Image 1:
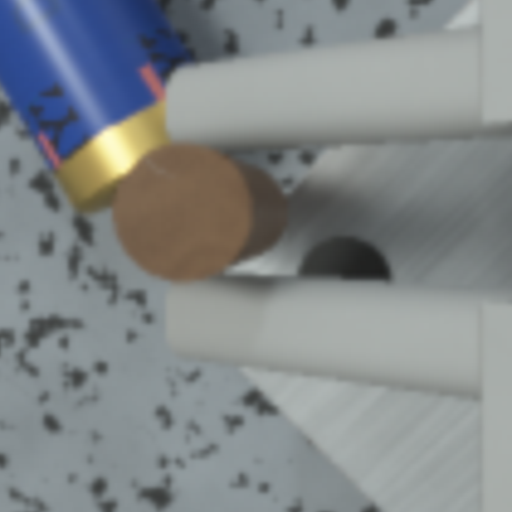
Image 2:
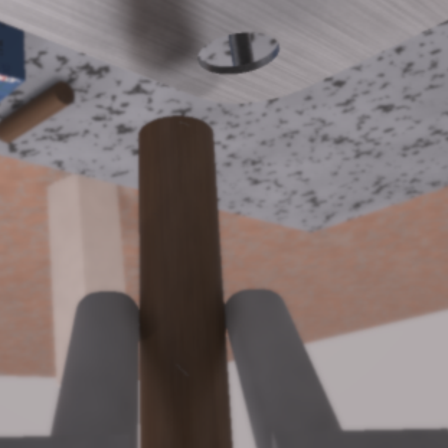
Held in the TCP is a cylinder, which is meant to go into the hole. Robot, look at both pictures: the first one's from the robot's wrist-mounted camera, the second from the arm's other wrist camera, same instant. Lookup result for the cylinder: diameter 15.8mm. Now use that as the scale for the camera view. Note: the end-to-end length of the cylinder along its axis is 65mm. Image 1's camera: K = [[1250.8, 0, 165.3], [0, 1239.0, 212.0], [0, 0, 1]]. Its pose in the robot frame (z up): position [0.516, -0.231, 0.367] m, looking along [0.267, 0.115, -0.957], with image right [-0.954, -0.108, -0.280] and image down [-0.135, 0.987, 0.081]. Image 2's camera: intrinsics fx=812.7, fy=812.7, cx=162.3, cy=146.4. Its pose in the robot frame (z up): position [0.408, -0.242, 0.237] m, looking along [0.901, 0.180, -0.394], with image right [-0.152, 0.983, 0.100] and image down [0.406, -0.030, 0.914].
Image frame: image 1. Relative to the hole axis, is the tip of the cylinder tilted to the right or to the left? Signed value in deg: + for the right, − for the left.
-7.0
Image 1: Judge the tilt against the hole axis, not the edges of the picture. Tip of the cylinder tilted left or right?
Left
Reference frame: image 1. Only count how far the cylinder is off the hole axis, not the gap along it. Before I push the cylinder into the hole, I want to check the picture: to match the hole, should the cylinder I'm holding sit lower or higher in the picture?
lower
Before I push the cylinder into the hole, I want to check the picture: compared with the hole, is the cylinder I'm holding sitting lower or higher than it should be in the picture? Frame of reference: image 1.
higher
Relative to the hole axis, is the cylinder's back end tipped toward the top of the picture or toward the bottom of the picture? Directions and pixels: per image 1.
Up
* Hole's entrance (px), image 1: (344, 283)
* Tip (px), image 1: (240, 212)
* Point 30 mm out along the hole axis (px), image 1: (314, 311)
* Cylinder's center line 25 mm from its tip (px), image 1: (222, 212)
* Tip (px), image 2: (175, 135)
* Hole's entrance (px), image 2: (238, 54)
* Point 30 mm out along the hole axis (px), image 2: (261, 198)
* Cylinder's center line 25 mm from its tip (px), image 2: (179, 247)
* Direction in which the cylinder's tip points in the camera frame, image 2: [-0.02, -0.86, 0.51]
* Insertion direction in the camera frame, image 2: [-0.10, -0.91, 0.39]
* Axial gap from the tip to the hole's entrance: 9.4 mm
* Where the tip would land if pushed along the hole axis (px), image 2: (171, 95)
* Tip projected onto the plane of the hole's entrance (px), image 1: (252, 208)
